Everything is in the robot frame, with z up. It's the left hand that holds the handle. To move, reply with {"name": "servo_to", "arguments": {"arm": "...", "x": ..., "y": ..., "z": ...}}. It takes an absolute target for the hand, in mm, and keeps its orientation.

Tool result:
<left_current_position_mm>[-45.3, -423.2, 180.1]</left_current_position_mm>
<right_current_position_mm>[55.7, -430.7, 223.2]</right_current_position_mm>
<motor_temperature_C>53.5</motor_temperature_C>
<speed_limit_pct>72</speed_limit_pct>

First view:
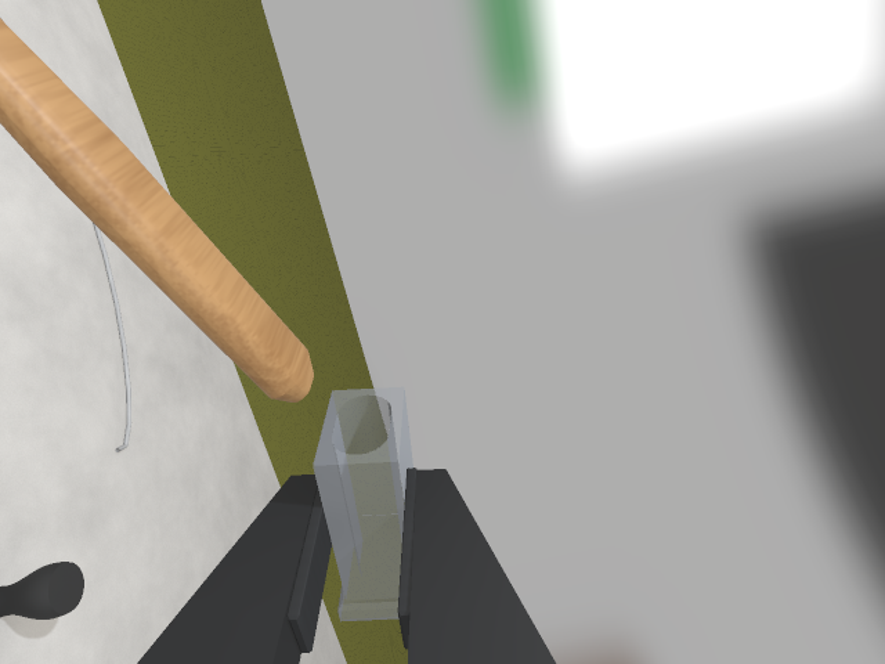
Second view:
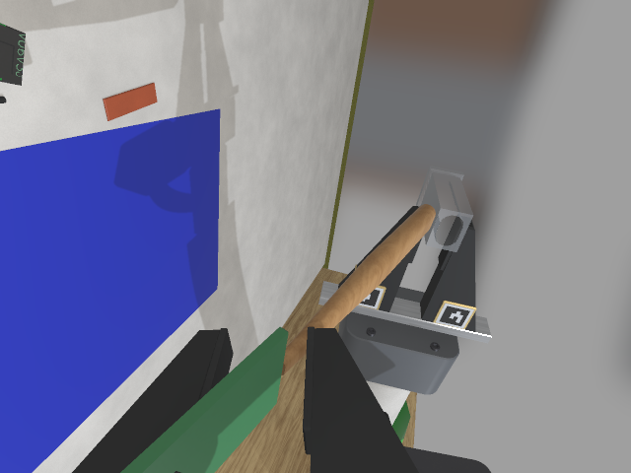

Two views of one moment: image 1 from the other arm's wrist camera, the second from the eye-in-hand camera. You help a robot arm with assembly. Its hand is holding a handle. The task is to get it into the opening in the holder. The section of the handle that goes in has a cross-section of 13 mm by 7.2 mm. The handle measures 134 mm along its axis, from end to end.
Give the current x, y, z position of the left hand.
[-45.3, -423.2, 180.1]

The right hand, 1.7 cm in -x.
{"name": "servo_to", "arguments": {"arm": "right", "x": 38.7, "y": -430.7, "z": 223.2}}
